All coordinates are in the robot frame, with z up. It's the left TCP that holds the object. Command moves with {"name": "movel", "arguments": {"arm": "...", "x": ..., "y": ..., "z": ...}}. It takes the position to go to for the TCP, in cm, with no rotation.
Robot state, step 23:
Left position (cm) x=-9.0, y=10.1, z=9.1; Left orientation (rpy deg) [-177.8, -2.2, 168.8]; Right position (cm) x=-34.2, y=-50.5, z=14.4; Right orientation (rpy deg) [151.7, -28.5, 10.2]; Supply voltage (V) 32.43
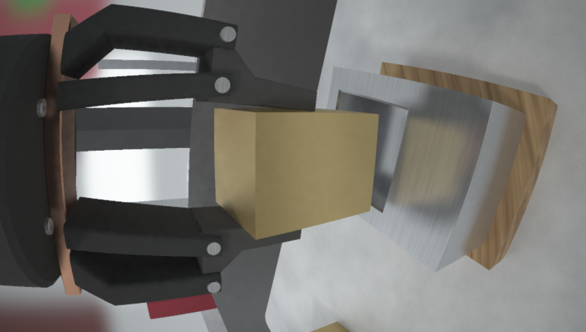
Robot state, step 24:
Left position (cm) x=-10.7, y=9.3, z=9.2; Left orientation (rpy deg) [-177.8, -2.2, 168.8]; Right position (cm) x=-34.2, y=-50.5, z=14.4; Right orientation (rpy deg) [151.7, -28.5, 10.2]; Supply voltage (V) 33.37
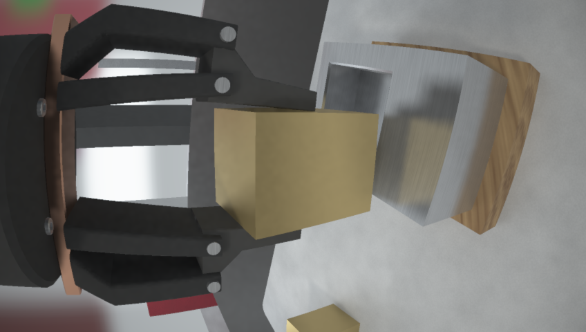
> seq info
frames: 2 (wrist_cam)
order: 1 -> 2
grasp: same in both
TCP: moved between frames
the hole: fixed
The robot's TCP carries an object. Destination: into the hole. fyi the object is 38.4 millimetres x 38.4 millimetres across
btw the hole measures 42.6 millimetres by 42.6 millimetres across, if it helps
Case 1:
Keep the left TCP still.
{"name": "movel", "arguments": {"arm": "left", "x": -10.7, "y": 9.3, "z": 9.2}}
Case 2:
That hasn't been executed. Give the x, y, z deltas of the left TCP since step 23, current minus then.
x=-1.7, y=-0.8, z=0.1
